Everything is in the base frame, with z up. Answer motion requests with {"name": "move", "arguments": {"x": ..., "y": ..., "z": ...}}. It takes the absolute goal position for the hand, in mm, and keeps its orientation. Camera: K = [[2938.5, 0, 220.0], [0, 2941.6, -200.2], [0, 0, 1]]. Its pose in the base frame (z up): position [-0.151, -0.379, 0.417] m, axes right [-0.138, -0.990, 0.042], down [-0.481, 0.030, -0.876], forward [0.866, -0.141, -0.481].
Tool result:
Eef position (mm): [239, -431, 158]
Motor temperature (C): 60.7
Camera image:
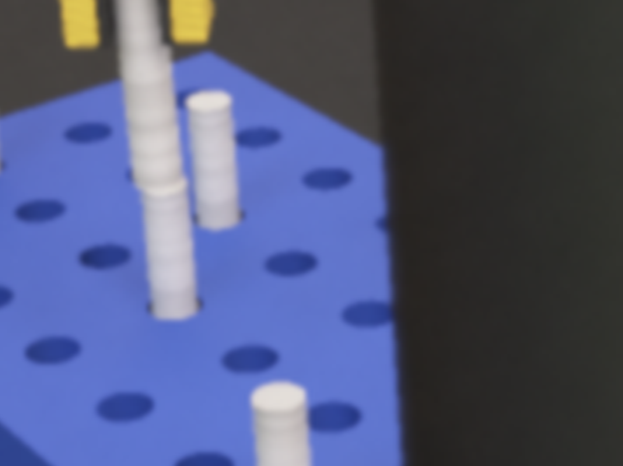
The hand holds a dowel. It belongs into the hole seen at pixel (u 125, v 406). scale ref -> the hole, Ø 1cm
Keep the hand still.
{"name": "move", "arguments": {"x": 239, "y": -431, "z": 158}}
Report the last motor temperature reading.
60.7 C
